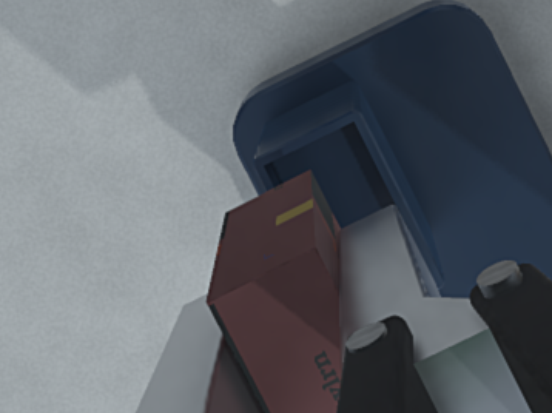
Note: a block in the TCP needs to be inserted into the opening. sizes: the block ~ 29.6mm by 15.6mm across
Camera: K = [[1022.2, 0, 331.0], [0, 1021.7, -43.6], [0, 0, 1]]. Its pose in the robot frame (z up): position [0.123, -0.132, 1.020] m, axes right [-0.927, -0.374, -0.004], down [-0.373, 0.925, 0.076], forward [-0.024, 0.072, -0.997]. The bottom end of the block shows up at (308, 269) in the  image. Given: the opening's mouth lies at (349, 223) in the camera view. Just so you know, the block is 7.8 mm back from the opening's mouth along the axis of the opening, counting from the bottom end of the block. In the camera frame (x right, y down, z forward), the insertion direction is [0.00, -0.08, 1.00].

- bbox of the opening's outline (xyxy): [263, 121, 434, 324]
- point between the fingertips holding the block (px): (309, 297)
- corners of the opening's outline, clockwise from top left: (263, 165), (354, 121), (434, 281), (344, 324)
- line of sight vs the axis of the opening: 19°
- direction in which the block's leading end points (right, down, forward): [-0.04, -0.05, 1.00]
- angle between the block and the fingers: 3°
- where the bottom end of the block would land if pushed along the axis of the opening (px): (309, 252)
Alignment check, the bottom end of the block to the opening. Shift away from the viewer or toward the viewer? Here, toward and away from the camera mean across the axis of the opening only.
toward
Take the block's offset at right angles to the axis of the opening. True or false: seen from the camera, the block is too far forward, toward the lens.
False
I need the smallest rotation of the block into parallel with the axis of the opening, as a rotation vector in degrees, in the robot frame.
[-2, 2, 0]
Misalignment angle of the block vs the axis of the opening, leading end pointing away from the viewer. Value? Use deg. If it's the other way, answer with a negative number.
1
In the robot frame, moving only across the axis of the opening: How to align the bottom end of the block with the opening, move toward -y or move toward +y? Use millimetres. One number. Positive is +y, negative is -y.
-7.2
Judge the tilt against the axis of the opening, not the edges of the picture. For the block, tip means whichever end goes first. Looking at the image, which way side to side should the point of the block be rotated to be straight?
Right
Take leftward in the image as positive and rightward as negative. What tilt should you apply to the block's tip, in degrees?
-2°
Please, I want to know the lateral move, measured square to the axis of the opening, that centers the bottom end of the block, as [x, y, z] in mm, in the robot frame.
[-4.5, -7.2, 0.0]
